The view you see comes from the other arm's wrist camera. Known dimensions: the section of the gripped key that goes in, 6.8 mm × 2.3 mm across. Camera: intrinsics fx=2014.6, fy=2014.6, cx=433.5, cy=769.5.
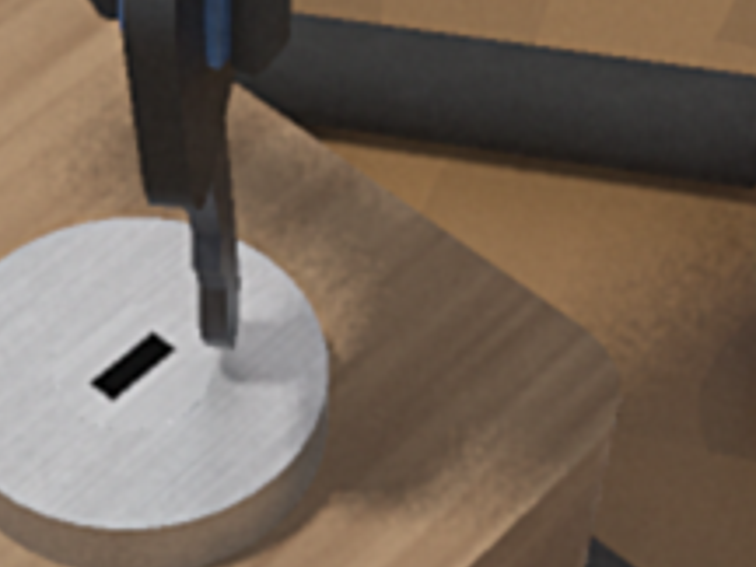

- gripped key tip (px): [222, 338]
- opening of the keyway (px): [133, 366]
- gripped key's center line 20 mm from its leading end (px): [202, 153]
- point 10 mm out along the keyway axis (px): [122, 283]
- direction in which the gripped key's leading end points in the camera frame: [-0.02, 0.47, 0.88]
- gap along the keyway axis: 2.4 mm
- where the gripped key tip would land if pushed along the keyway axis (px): [223, 357]
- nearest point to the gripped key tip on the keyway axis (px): [130, 347]
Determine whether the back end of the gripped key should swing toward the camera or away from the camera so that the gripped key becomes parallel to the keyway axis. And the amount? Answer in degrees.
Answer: 1 degree toward
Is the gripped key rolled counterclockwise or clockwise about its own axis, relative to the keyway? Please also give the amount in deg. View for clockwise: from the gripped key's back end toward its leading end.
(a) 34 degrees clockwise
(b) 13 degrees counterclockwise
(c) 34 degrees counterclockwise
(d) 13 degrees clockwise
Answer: c
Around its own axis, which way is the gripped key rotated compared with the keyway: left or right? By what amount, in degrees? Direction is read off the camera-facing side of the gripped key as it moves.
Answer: 34 degrees right
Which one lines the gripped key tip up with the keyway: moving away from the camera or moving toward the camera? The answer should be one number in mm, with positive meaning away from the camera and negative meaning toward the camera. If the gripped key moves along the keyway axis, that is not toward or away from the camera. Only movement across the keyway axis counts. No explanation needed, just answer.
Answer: -0.3
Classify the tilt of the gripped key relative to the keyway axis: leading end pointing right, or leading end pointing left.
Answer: right
